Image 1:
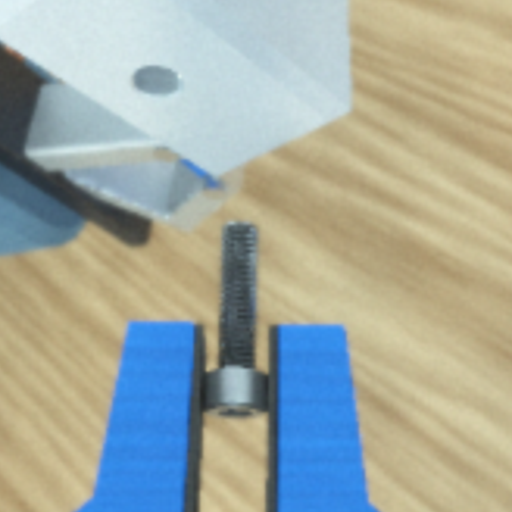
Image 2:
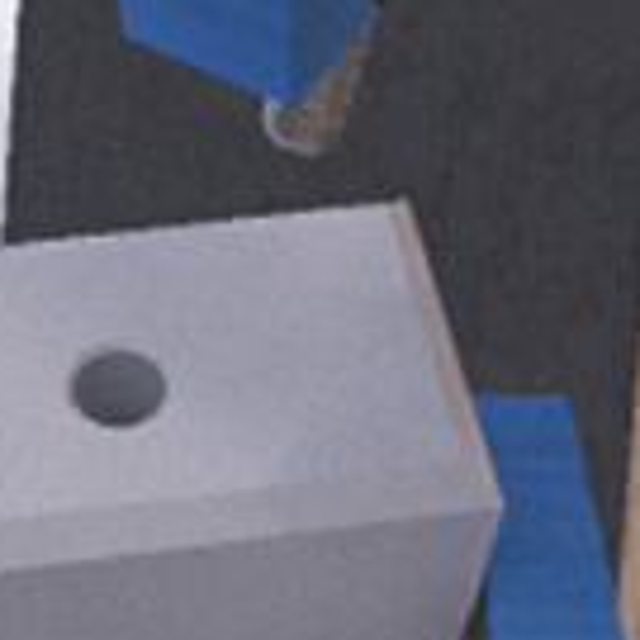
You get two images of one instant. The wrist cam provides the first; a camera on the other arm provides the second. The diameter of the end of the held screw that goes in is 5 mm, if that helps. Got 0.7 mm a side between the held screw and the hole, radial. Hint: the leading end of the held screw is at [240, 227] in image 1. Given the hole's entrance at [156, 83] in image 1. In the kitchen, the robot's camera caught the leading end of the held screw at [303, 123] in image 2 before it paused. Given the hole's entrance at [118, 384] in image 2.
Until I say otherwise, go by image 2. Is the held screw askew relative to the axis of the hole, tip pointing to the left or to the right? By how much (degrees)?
6.7 degrees left
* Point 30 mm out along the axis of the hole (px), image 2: [92, 54]
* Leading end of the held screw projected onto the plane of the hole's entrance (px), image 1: [244, 114]
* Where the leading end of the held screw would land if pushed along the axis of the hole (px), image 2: [289, 308]
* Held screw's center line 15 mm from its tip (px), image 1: [237, 339]
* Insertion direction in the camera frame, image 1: [0.02, -0.85, 0.52]
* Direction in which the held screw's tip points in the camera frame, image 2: [-0.09, 0.58, 0.81]
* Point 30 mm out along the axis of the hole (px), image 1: [137, 282]
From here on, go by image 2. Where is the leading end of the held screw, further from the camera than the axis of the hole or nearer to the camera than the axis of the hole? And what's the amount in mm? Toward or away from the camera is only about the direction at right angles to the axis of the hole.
6.4 mm further
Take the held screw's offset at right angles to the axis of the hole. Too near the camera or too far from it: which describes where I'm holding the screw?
Too far from it.
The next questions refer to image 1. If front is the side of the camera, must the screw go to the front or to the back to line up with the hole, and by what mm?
To the front, 5.5 mm.
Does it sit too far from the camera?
Yes.
